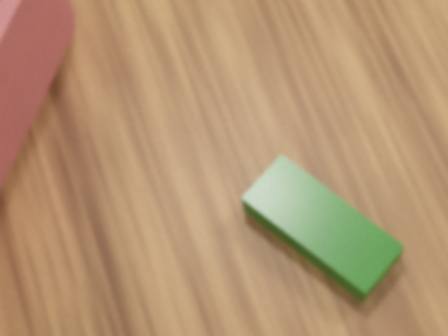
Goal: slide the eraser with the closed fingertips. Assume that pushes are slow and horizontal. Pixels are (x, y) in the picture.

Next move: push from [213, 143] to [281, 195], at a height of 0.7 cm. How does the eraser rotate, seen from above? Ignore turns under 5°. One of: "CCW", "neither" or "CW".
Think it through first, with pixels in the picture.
In the picture, it goes mostly right.
The center of mass is at [321, 227].
The push's line passes through the center of mass.
Pushing right, through the center of mass, slides it with almost no turn.
Answer: neither
